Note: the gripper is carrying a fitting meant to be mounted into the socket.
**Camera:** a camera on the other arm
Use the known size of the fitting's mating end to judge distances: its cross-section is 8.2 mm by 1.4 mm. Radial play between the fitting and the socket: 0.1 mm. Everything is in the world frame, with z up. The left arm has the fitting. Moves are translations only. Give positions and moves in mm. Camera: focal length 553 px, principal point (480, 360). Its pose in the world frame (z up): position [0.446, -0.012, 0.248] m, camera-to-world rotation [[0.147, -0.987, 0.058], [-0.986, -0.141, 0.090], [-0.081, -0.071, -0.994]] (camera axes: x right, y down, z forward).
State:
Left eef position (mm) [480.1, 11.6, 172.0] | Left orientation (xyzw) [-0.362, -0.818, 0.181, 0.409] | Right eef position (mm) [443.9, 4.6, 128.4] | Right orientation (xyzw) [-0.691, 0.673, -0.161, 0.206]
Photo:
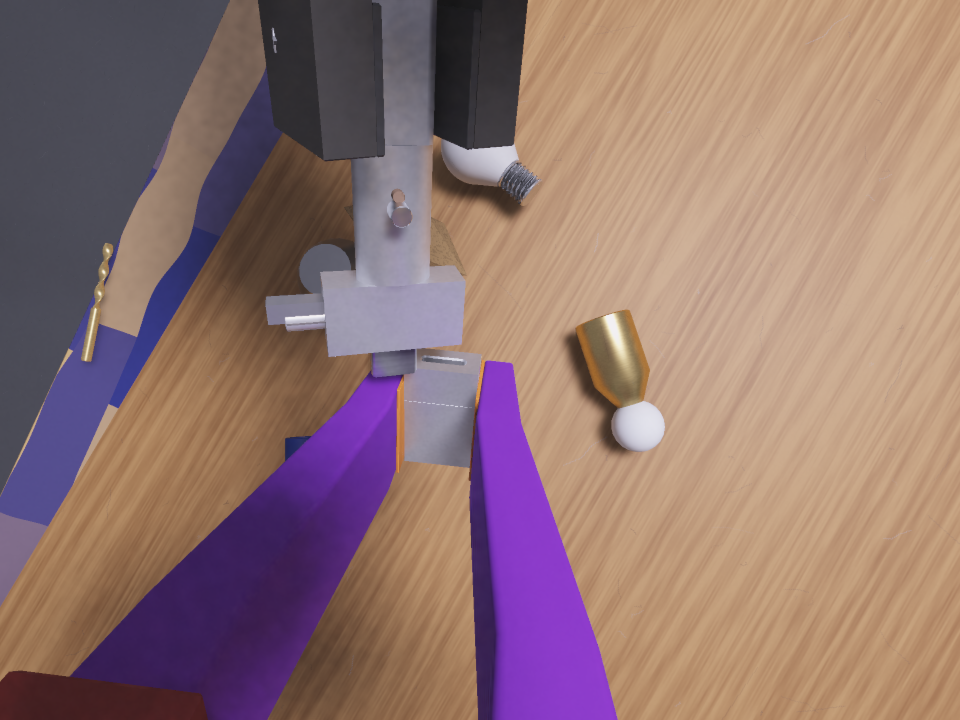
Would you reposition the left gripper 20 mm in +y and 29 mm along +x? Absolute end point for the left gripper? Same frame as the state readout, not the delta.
[509.1, 31.6, 172.0]
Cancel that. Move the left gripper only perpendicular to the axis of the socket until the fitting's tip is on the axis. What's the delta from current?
[4.1, -7.8, -5.5]
